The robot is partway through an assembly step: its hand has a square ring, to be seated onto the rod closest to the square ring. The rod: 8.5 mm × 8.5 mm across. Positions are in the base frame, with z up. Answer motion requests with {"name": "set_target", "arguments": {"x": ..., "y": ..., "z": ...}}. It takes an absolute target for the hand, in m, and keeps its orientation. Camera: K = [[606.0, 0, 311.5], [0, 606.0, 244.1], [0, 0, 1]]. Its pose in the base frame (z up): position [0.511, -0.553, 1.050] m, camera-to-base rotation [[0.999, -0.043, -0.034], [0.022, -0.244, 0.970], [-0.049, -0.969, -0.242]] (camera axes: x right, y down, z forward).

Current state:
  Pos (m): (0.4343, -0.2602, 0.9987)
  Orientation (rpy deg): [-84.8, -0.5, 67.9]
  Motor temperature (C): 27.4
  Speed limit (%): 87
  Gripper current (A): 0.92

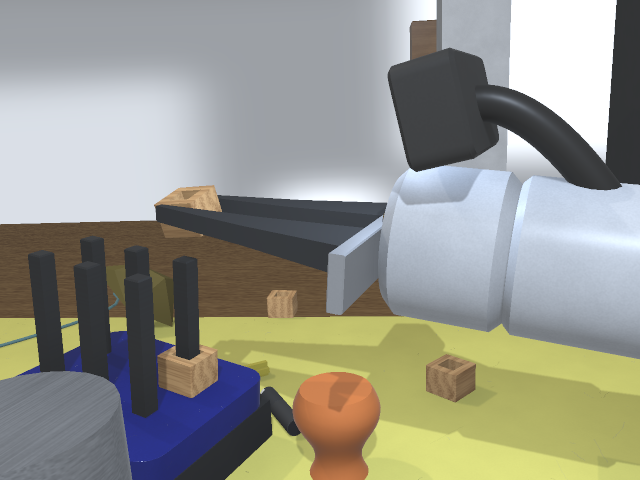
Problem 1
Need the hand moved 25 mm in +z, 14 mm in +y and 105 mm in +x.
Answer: {"name": "set_target", "arguments": {"x": 0.5393, "y": -0.2462, "z": 1.0237}}
